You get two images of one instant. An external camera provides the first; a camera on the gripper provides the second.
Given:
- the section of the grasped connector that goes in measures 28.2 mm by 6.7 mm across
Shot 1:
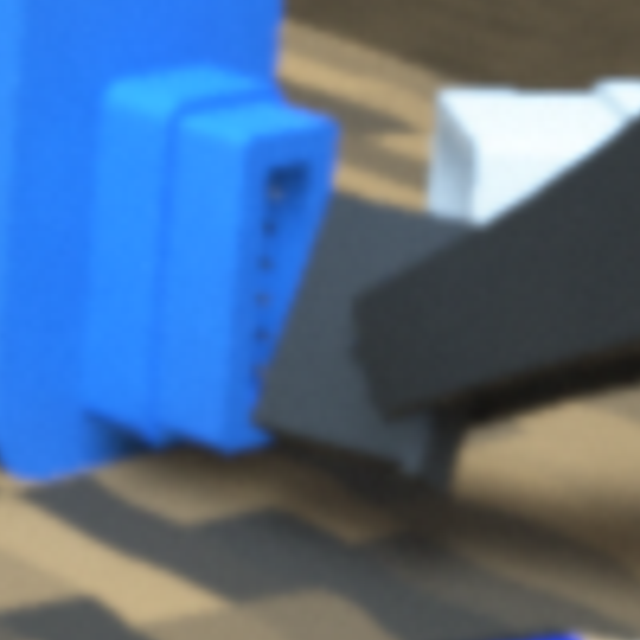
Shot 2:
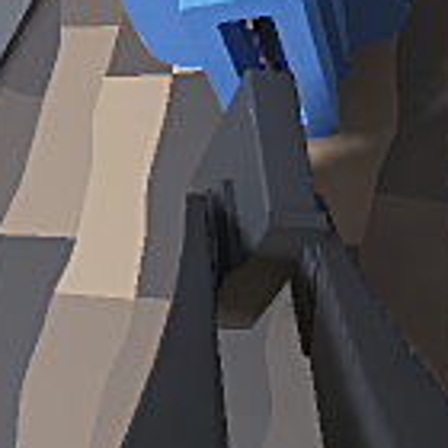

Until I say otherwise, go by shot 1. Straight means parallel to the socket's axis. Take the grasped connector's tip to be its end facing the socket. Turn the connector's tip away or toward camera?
away
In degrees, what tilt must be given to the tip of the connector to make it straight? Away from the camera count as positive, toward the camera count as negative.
+6°
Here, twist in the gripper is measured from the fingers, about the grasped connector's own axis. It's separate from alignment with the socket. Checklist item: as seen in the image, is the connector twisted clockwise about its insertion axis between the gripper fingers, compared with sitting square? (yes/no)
Yes
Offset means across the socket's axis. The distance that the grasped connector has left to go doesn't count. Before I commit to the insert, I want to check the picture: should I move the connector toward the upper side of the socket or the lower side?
Move it toward the upper side in the picture.
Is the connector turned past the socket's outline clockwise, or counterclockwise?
clockwise
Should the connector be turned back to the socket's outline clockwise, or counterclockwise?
counterclockwise
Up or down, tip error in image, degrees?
Down 4°
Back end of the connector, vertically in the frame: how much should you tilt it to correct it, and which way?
4°, down
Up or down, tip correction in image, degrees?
Up 4°
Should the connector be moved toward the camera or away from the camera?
away from the camera
